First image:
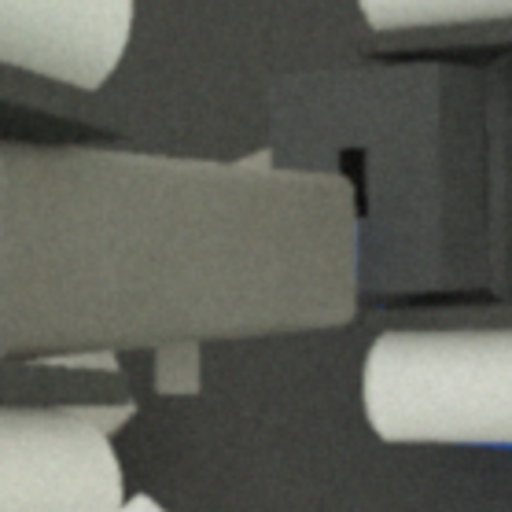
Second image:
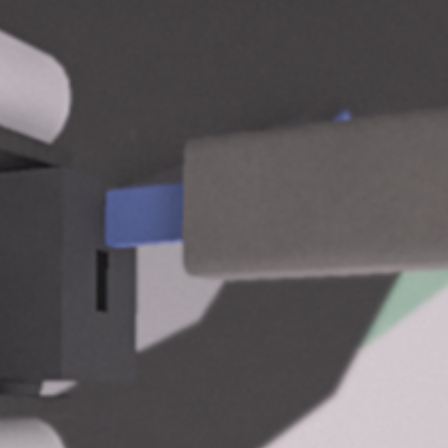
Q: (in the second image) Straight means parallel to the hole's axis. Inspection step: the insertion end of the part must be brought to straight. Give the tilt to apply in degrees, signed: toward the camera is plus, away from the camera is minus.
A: 6°

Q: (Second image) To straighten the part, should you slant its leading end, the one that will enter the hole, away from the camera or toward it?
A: toward

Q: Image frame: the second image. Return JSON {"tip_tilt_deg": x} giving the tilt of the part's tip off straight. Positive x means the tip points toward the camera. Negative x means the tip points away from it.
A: {"tip_tilt_deg": -6}

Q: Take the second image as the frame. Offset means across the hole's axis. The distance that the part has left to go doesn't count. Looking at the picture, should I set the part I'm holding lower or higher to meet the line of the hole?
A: lower

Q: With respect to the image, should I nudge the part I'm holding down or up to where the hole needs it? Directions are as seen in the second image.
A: down

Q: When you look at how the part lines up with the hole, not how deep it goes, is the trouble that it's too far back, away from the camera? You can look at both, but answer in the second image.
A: Yes
